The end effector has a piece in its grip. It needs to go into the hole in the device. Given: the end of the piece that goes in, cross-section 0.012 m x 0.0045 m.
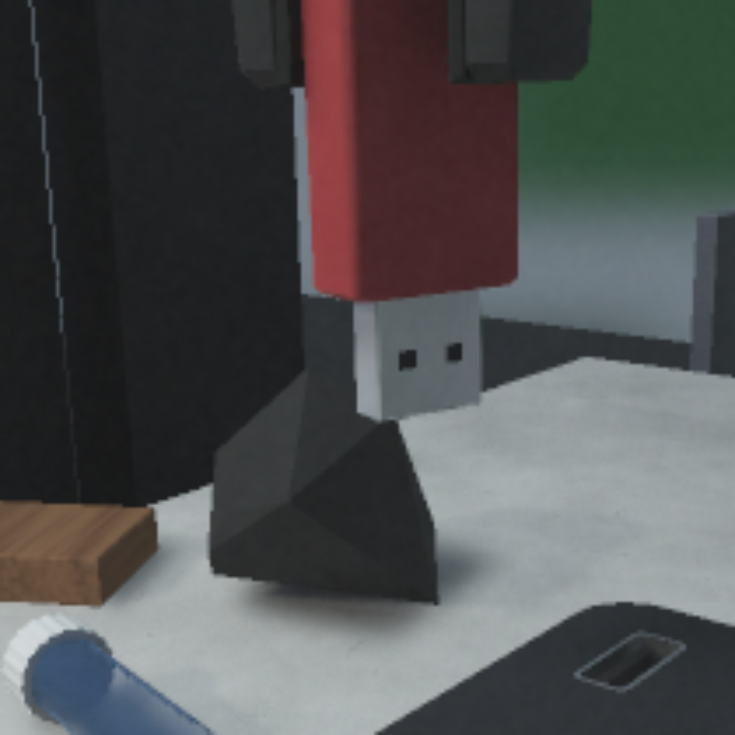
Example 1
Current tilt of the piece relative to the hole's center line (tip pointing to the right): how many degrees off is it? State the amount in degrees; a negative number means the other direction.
0
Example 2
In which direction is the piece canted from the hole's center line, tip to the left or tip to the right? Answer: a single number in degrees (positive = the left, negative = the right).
0
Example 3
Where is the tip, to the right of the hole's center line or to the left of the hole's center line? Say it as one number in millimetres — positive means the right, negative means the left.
-21.5
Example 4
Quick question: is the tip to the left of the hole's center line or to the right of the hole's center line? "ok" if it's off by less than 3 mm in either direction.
Left
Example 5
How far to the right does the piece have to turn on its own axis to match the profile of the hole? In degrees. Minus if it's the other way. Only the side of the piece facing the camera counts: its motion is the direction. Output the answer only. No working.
19
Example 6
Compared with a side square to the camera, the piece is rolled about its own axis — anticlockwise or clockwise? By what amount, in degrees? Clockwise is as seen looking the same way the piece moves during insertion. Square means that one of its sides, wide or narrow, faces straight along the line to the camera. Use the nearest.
Anticlockwise, 32°
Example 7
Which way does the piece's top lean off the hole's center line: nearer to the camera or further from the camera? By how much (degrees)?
Further, 1°
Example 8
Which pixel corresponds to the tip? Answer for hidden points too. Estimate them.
x=419, y=409
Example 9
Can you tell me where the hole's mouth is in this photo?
x=631, y=660
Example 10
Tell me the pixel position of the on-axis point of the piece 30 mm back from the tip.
x=412, y=94
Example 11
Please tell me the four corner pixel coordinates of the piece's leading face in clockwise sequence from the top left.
x=356, y=413, x=457, y=396, x=482, y=404, x=379, y=423
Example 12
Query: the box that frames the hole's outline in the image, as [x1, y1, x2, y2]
[577, 633, 683, 689]
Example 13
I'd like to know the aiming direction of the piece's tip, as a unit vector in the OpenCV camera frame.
[0.02, 0.96, 0.28]
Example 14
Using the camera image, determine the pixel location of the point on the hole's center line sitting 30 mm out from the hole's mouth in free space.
x=642, y=374
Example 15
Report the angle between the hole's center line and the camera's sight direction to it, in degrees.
65°
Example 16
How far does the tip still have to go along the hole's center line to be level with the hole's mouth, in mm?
26.0 mm
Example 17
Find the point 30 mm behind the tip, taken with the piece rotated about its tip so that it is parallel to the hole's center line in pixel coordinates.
x=415, y=94
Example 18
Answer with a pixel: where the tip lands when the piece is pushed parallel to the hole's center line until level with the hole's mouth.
x=423, y=649
